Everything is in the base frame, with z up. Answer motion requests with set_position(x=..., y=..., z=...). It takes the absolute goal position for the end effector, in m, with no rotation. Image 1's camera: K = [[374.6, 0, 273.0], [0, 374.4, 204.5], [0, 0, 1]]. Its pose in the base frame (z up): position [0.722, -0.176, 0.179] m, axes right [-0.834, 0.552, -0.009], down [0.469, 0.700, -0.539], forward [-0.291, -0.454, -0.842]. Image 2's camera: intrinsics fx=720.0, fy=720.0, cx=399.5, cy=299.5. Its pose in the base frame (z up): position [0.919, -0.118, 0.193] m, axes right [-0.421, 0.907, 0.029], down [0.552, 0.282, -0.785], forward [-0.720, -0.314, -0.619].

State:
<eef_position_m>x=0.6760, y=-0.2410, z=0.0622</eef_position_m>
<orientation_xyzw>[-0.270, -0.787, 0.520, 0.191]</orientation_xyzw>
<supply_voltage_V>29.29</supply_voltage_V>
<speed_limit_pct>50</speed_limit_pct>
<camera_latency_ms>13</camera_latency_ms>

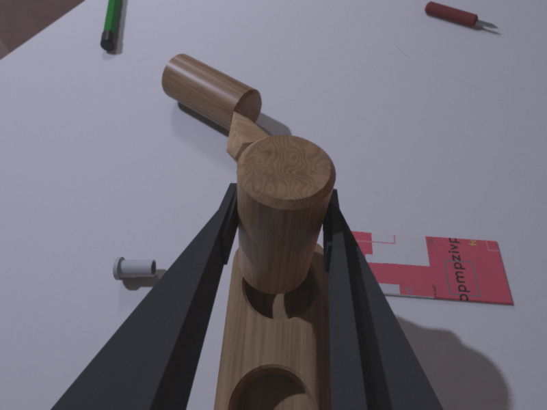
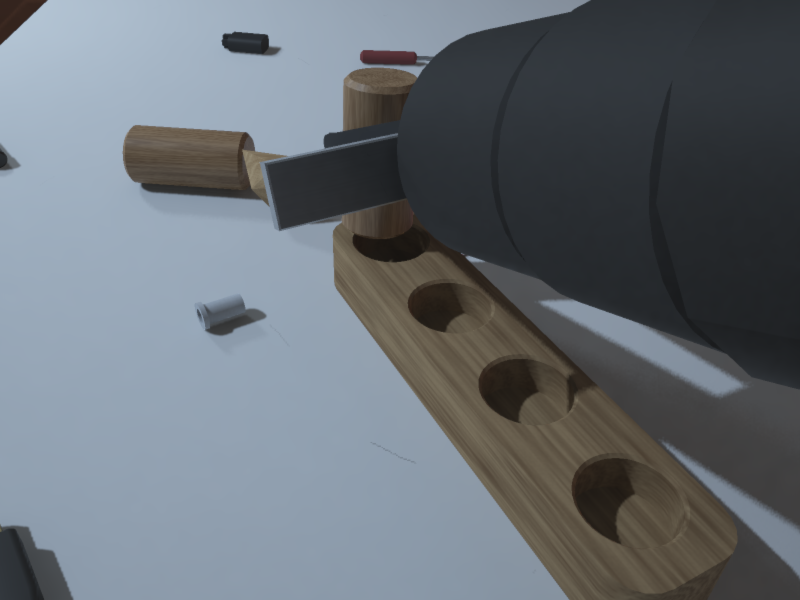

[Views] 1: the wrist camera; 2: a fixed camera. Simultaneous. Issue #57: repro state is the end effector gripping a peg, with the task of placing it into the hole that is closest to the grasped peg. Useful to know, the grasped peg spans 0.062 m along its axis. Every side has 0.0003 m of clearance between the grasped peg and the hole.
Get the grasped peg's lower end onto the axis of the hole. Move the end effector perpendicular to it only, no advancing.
set_position(x=0.6779, y=-0.2334, z=0.0622)
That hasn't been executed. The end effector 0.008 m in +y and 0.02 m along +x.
set_position(x=0.6960, y=-0.2330, z=0.0622)
